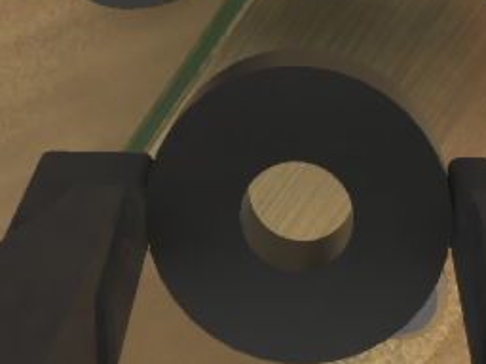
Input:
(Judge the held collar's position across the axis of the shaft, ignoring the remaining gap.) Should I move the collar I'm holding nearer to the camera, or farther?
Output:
I should move it farther.

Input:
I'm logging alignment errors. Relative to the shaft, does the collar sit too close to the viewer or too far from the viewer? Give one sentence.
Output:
It sits too close to the viewer.

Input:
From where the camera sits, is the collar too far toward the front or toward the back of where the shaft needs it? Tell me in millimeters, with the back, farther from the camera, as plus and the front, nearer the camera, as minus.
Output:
-11 mm

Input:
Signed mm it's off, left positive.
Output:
9 mm

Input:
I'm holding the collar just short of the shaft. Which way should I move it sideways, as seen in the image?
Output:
Right.
